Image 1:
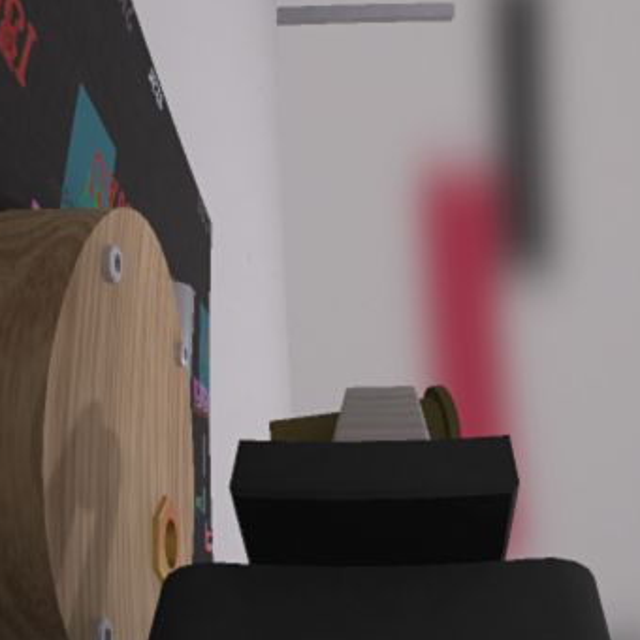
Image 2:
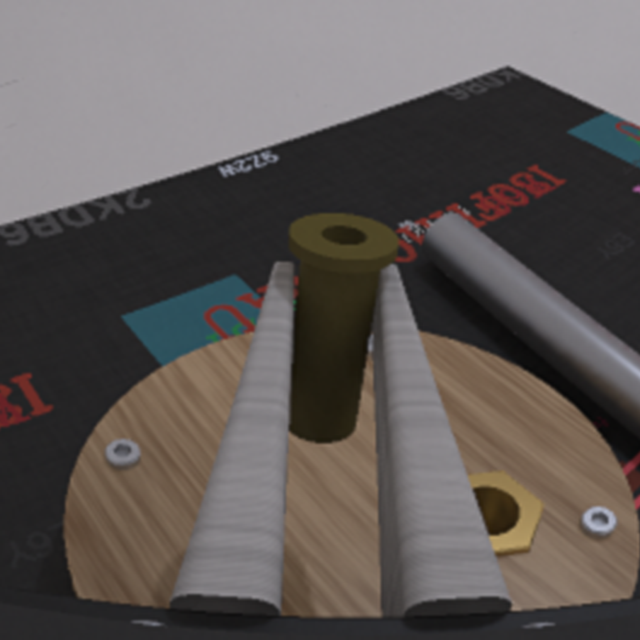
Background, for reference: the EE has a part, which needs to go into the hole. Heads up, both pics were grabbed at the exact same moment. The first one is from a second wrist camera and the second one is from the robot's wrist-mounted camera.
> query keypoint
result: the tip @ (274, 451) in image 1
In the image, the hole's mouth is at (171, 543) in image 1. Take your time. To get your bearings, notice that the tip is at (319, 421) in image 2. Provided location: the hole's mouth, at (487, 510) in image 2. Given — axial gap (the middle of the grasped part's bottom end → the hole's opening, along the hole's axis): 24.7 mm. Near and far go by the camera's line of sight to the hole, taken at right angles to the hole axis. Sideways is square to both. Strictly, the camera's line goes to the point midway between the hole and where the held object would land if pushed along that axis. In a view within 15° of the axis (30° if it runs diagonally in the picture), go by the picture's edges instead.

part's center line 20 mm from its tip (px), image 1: (382, 435)
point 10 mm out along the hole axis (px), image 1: (217, 544)
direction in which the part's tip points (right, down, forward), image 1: [-0.97, 0.06, -0.25]
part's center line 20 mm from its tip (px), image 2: (334, 312)
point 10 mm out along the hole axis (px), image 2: (498, 475)
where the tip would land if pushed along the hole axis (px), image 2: (310, 514)
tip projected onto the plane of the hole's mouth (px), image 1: (139, 450)
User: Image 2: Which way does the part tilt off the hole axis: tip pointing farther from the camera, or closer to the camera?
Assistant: closer
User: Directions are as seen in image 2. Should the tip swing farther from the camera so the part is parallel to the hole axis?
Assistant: yes
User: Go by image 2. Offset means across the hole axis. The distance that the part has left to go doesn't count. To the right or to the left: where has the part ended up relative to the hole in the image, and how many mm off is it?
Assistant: To the left, 29.5 mm
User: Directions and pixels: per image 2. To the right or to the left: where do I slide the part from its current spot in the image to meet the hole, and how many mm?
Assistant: To the right, 29.5 mm
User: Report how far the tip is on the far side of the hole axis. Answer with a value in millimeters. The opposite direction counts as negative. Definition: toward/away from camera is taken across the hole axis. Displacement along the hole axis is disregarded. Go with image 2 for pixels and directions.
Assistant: -7.3
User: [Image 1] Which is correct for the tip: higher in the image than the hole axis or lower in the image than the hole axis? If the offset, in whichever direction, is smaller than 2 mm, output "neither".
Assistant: higher
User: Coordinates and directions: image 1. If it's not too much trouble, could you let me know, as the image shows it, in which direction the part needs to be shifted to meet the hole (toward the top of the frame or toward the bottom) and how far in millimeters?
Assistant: Toward the bottom of the frame, 18.6 mm
